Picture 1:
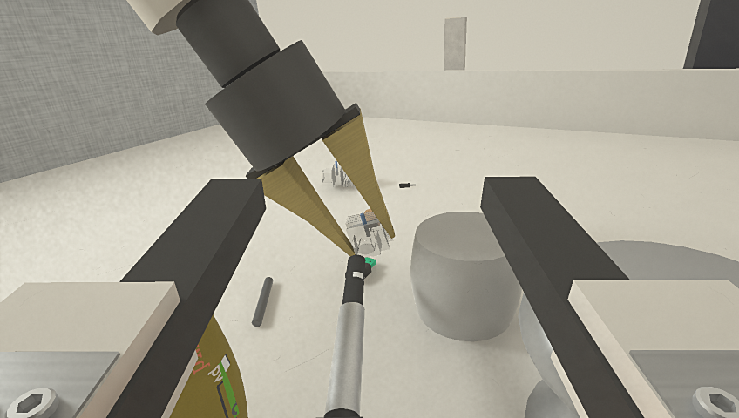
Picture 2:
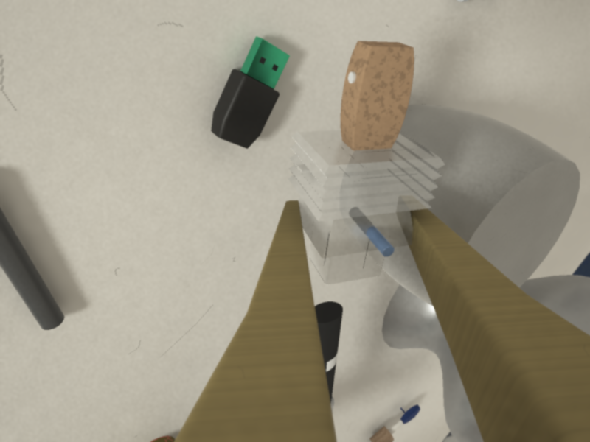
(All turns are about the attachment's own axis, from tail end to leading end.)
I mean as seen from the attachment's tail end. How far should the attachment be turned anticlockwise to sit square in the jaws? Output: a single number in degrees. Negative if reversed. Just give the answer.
-16
